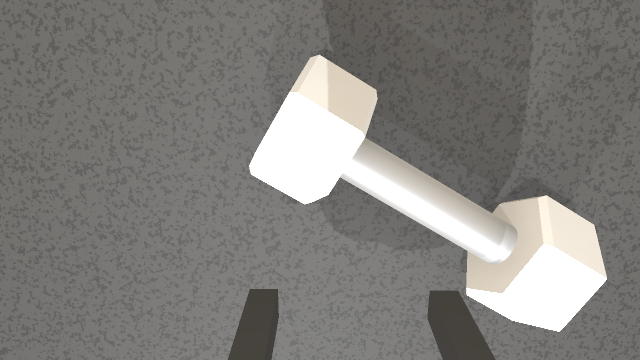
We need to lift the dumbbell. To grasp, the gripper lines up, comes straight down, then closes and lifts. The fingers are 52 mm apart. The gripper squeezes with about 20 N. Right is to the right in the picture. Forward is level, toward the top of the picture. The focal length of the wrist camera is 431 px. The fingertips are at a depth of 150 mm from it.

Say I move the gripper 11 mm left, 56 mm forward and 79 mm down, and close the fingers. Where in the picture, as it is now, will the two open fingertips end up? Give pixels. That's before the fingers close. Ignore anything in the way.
(270, 109) and (377, 110)

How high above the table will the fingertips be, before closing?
35 mm

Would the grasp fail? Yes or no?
Yes

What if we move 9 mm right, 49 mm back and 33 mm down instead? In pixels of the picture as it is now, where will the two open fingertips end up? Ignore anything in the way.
(309, 355) and (423, 356)

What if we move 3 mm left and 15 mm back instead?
(271, 339) and (417, 340)

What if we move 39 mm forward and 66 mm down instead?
(290, 150) and (402, 150)
